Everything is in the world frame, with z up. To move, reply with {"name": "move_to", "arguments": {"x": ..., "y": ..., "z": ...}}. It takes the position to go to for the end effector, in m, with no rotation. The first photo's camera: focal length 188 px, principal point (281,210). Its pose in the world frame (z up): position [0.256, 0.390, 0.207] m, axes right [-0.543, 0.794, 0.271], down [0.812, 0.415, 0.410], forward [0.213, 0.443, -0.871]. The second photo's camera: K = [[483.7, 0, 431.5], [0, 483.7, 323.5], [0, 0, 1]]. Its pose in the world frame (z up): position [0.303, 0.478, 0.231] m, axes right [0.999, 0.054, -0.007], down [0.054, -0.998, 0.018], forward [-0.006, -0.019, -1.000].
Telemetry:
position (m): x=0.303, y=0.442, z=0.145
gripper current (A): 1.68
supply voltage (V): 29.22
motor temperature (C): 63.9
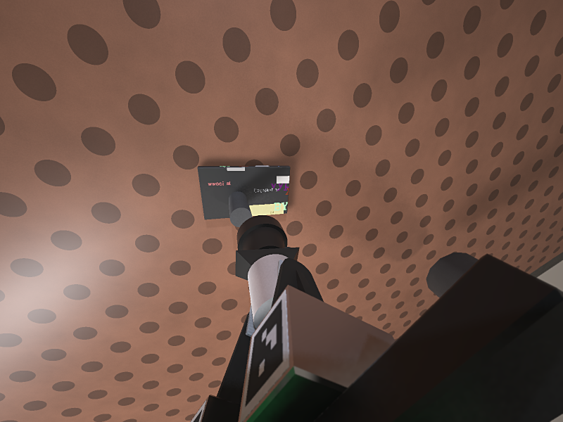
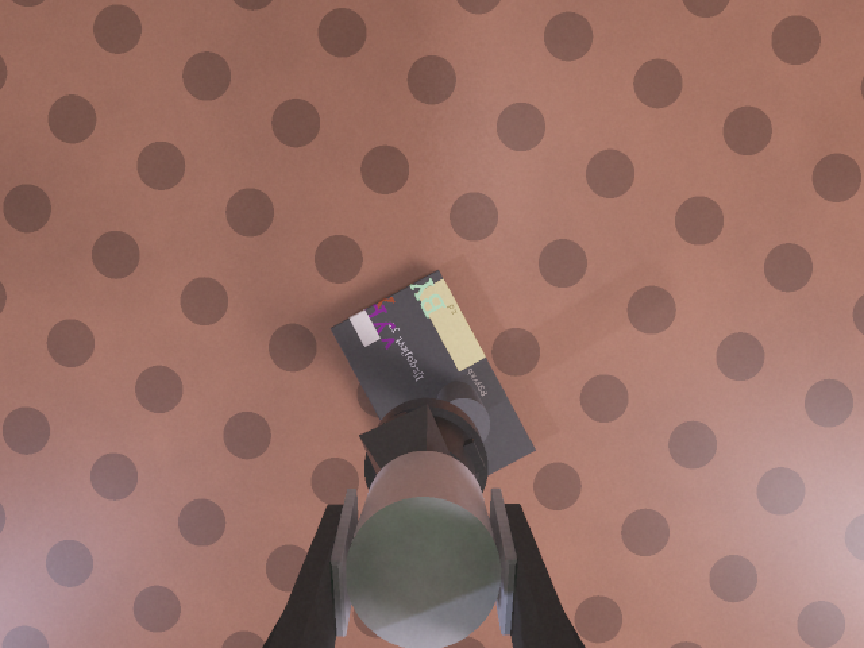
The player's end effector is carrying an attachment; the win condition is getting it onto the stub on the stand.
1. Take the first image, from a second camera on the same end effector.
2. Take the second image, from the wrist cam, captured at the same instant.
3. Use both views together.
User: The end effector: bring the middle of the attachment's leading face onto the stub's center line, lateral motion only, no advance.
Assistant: {"name": "move_to", "arguments": {"x": 0.316, "y": 0.440, "z": 0.145}}
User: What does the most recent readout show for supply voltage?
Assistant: 29.22 V
